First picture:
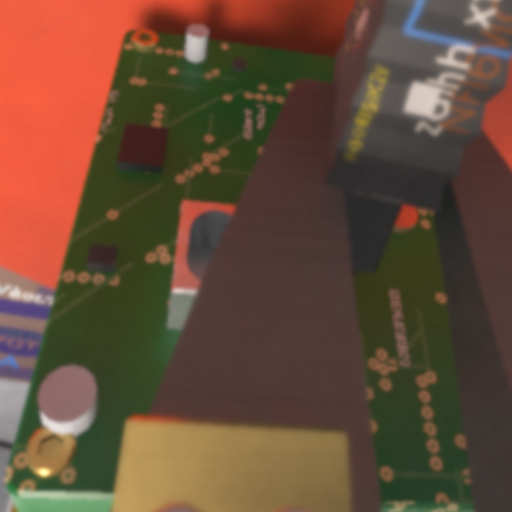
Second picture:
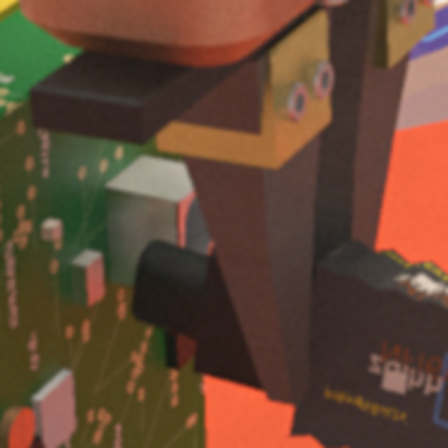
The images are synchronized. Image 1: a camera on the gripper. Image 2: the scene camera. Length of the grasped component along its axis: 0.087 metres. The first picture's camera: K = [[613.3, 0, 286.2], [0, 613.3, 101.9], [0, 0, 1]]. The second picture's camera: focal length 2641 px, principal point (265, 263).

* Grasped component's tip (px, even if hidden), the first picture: (327, 258)
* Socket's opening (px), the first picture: (215, 245)
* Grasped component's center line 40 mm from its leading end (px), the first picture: (403, 65)
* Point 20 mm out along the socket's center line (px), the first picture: (231, 169)
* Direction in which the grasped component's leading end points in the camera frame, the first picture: [-0.19, 0.76, 0.61]
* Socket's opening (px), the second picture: (197, 233)
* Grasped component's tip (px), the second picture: (145, 279)
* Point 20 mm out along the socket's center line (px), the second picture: (310, 257)
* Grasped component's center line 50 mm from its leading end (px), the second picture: (443, 376)
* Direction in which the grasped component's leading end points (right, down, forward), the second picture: [-0.89, -0.28, 0.35]
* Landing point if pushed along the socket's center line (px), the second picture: (141, 278)
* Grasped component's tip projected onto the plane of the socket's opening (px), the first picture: (326, 260)

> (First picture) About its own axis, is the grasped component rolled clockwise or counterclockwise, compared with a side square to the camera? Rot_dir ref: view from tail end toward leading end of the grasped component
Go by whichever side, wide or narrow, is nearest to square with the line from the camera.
Counterclockwise

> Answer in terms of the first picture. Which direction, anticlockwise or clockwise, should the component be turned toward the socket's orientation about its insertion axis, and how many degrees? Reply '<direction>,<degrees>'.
anticlockwise,9

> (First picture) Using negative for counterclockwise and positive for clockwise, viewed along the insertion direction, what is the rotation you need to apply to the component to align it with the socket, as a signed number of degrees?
-9°

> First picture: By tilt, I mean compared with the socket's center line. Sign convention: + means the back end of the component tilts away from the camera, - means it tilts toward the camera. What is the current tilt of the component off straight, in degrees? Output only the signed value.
+6

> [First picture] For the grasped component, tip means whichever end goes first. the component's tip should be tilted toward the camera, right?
no

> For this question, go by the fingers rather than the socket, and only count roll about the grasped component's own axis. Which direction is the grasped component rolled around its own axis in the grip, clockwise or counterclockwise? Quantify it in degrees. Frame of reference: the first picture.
Clockwise, 8 deg

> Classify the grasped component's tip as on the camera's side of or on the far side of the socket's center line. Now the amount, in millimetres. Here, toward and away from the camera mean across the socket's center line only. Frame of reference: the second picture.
Camera's side, 16.6 mm

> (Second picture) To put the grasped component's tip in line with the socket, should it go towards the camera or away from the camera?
Away
